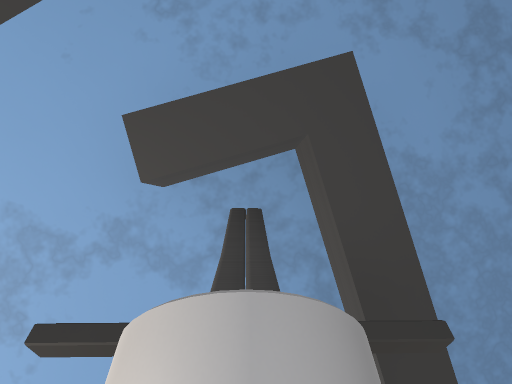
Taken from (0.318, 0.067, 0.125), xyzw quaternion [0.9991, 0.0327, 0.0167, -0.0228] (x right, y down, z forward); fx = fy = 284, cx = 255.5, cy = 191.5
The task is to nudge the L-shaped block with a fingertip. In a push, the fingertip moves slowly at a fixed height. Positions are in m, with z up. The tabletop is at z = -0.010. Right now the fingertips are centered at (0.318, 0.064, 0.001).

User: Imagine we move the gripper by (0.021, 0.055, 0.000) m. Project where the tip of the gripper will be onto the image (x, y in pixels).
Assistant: (301, 91)

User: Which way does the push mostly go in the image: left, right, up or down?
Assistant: up

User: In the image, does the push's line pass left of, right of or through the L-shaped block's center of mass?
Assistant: Left of it

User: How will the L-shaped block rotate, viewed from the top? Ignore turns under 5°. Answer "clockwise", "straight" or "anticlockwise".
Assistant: clockwise

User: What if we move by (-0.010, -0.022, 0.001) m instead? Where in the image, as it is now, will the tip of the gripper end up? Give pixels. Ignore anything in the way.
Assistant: (218, 262)
